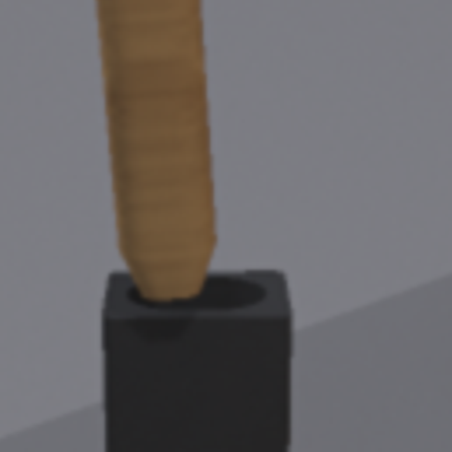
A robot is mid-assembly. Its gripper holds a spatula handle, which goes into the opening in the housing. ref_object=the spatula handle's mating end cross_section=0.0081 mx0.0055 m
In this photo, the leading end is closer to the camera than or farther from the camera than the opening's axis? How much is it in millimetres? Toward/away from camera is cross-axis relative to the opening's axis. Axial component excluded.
closer, 7.3 mm
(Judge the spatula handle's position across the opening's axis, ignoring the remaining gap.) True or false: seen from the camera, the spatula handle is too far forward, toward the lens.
True
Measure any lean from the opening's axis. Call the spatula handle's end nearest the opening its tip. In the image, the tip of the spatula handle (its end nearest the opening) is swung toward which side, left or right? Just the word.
right
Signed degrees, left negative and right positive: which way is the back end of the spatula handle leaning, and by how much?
-4°
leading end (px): [171, 292]
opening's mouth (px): [196, 293]
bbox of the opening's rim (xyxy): [127, 276, 266, 310]
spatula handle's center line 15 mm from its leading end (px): [157, 111]
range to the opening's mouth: 13.7 cm
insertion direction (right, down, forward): [0.01, 0.93, 0.38]
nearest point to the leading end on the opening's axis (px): [196, 266]
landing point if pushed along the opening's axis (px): [171, 320]
